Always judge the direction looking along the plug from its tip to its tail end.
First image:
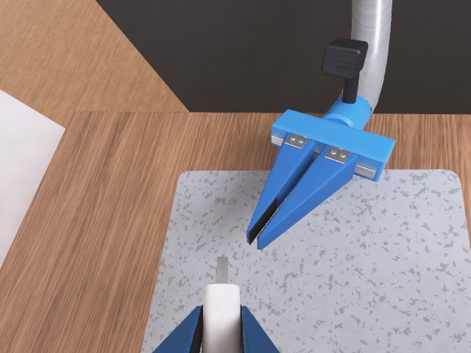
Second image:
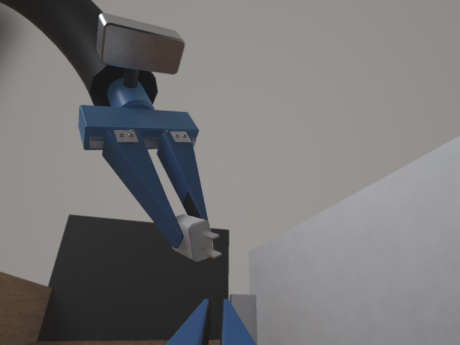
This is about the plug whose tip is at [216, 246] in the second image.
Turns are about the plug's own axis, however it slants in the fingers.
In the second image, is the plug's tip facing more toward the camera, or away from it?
toward
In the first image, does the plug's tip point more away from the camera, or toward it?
away
